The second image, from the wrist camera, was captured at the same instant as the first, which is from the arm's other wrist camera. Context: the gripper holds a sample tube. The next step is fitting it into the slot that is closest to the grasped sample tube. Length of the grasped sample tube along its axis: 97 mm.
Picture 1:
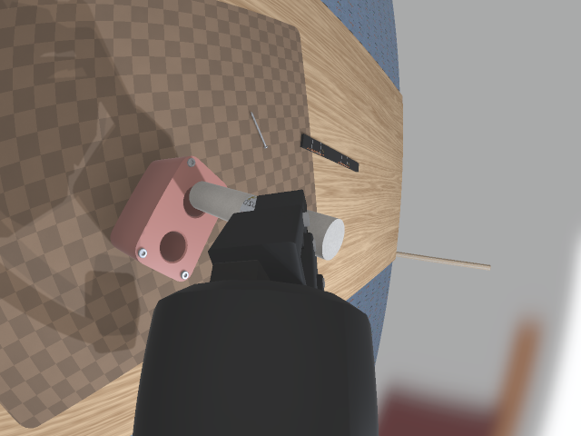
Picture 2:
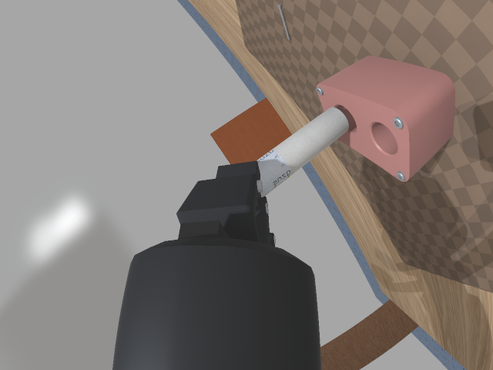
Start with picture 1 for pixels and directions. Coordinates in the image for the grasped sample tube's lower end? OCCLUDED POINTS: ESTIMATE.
(200,195)
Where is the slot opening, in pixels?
(196,201)
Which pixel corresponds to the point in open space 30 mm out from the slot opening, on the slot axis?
(227,205)
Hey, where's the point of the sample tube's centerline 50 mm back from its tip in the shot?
(254,213)
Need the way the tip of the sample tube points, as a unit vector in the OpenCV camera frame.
[-0.78, -0.24, 0.58]
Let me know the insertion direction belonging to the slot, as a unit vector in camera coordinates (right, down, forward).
[-0.81, -0.10, 0.57]
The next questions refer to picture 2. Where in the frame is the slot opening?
(345,119)
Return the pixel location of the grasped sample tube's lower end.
(338,119)
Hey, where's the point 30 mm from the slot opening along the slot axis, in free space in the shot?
(307,145)
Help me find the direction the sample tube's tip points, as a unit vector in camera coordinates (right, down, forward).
[0.80, -0.60, 0.11]
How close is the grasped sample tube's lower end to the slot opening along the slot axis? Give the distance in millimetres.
1.3 mm
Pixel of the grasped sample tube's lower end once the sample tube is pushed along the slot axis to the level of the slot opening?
(340,118)
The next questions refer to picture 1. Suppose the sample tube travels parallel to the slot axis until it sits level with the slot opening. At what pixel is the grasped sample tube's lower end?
(199,194)
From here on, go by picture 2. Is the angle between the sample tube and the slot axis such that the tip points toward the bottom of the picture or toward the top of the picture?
Up
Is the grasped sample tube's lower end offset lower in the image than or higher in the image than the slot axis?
Higher
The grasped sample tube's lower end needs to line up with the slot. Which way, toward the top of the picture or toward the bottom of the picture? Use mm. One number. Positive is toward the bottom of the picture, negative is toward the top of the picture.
2.3
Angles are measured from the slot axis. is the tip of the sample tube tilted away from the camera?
yes
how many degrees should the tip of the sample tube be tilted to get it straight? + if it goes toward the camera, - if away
+8°
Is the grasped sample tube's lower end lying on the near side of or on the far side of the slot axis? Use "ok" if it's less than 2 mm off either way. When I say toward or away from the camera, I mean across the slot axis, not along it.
Far side
